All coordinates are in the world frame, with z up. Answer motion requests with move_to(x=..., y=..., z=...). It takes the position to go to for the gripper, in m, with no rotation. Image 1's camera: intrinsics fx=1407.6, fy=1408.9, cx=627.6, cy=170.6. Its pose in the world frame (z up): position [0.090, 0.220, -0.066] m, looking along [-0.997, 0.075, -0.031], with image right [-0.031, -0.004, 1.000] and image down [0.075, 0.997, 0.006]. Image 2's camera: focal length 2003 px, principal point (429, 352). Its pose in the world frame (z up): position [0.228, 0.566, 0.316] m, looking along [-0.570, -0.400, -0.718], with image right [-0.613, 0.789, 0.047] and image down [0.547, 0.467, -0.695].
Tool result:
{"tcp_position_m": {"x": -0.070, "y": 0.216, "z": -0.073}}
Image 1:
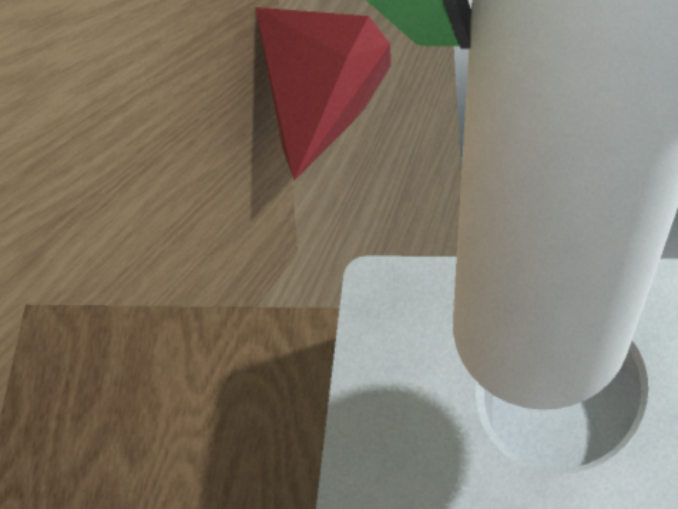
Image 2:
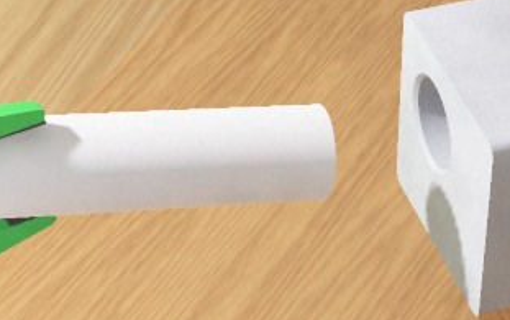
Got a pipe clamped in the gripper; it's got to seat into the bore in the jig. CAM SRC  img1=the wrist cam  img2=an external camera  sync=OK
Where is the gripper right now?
{"x": -0.070, "y": 0.216, "z": -0.073}
